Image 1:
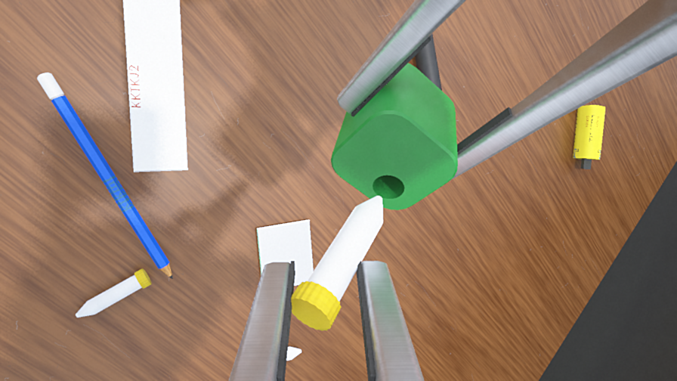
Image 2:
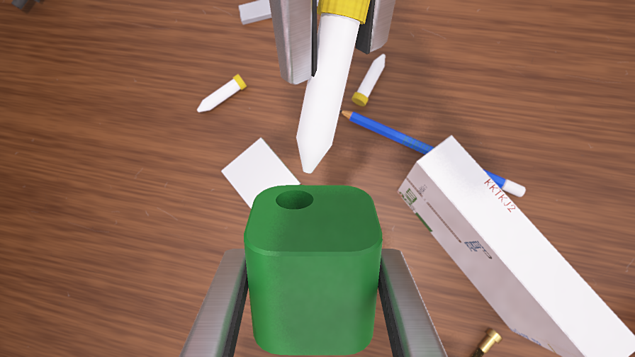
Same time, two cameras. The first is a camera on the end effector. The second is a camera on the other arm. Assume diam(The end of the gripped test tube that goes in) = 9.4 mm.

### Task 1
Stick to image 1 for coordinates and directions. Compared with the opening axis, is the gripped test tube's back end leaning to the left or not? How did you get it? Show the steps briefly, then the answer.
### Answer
Tip at [378, 198]
30 mm back along its center line: [335, 271]
If it were straight, that would be at [365, 279]
The difference has a component of 31.0 px to the left
At about 3.91 px/mm, that's 31.0 / 3.91 = 7.9 mm
Its back end leans asin(7.9 / 30) = 15° that way, so its tip points to the right
=> Yes
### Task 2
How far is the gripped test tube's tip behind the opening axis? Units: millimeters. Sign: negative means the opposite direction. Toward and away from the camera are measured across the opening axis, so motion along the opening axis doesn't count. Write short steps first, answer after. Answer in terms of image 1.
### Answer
Image 1: tip at [378, 198], opening at [388, 187]
Image 2: tip at [307, 171], opening at [294, 199]
Let g be the gap along the axis, d the offset away from image 1's camera, and s the offset to the right in image 1
s ≈ -2.4 mm
In image 1 it looks 3.9 mm out along the axis: 0.67 g + 0.74 d + 0.01 s = 3.9
In image 2 it looks 3.6 mm across the axis (right is positive): -0.53 d - 0.85 s = 3.6
Solving: g = 9.1 mm, d = -2.9 mm
=> -2.9
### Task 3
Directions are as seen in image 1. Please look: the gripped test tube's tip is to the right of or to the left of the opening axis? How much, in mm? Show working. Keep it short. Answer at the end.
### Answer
Tip at [378, 198], opening at [388, 187]
Gap along the axis ≈ 9.0 mm
Pushed straight in, it lands at [382, 179]
Its miss has a component of 7.4 px to the left
Scale that way ≈ 3.08 px/mm
Offset = 7.4 / 3.08 = 2.4 mm
=> 2.4 mm left
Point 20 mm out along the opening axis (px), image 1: [381, 232]
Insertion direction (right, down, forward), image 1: [0.20, -0.66, 0.73]
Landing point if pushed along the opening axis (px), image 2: [307, 201]
